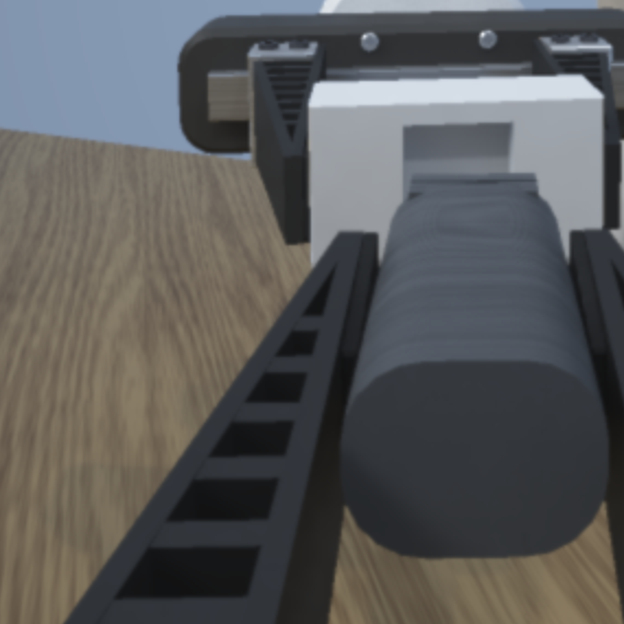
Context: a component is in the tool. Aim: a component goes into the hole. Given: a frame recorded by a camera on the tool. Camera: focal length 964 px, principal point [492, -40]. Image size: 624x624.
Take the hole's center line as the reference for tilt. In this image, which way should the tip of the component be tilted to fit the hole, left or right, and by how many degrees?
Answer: Left, 5 degrees
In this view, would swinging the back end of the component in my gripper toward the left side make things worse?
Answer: Yes
